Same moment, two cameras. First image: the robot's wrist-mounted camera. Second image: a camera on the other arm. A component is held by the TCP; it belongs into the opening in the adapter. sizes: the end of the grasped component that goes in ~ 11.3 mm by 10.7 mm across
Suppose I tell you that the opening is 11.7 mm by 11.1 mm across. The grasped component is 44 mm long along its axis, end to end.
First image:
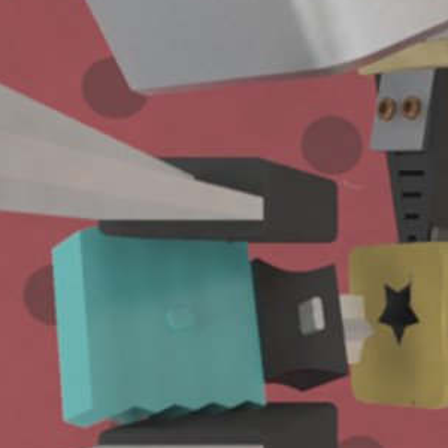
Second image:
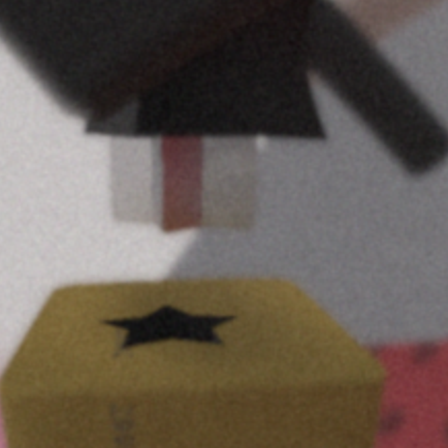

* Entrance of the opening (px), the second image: [169, 325]
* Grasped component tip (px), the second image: [187, 220]
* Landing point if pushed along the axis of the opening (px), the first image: [392, 325]
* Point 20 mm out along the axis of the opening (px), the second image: [166, 61]
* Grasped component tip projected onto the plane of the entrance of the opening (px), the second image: [188, 315]
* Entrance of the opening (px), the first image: [398, 311]
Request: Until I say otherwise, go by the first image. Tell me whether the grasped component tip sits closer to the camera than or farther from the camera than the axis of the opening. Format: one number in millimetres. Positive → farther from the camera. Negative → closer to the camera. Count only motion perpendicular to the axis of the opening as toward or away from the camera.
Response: +1.7
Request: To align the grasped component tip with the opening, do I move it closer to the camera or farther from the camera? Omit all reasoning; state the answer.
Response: Closer
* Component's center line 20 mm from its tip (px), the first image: [243, 327]
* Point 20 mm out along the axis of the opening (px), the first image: [295, 317]
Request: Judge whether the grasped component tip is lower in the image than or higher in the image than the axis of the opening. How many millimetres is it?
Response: 2.5 mm lower
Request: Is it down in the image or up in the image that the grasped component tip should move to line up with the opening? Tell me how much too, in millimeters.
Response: 2.5 mm up
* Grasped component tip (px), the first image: [354, 328]
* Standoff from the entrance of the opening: 7.8 mm
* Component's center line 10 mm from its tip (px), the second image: [187, 93]
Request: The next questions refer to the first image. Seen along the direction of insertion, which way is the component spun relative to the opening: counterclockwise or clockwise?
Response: It's spun counterclockwise.
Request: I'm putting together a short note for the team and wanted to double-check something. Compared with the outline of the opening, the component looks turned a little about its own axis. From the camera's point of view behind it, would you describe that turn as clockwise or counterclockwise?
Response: Counterclockwise
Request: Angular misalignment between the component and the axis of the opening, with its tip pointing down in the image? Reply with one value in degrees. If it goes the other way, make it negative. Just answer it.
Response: +4
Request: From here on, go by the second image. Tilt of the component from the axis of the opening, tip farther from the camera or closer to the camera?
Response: Farther
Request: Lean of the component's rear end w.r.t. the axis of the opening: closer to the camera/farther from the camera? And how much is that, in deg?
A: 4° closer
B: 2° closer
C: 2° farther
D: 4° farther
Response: A
